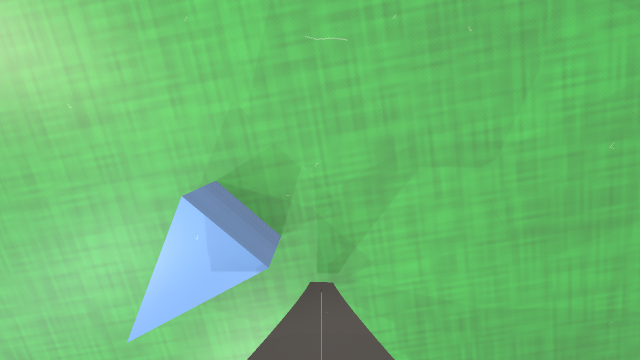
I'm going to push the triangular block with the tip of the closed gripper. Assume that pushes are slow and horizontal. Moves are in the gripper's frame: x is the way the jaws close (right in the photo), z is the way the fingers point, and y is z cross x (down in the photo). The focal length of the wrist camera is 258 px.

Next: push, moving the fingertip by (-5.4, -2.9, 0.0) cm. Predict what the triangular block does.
It slides, and turns counterclockwise by about 30° (seen from above).

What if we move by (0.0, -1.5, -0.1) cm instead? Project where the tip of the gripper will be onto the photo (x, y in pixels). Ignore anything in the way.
(321, 266)
